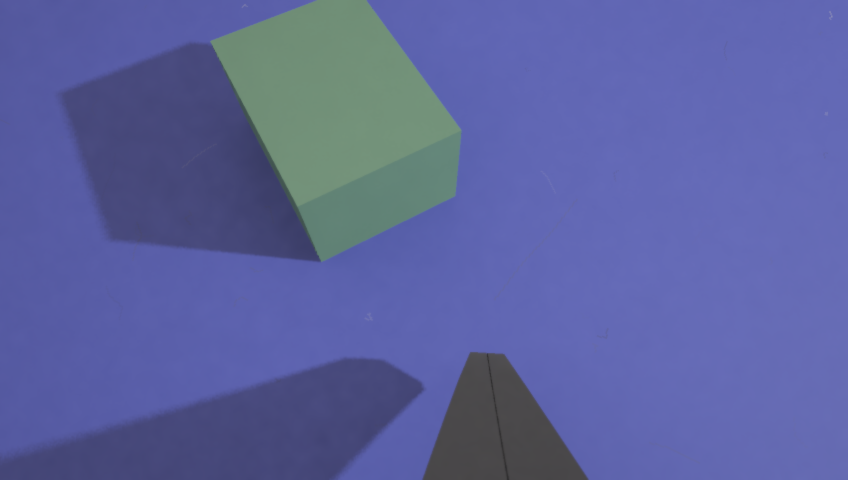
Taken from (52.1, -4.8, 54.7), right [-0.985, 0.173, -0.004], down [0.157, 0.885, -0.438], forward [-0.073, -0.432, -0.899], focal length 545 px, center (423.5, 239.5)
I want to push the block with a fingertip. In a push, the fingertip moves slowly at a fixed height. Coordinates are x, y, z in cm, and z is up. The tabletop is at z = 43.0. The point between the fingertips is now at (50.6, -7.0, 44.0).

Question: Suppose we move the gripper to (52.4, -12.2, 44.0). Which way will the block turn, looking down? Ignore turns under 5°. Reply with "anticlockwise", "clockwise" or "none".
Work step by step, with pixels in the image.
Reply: The push goes from (485, 366) to (358, 159).
In the image, it goes mostly up.
The center of mass is at (338, 122). Projected to the push's height, it's at (340, 129).
The push's line passes through the center of mass.
Pushing up, through the center of mass, slides it with almost no turn.
Answer: none
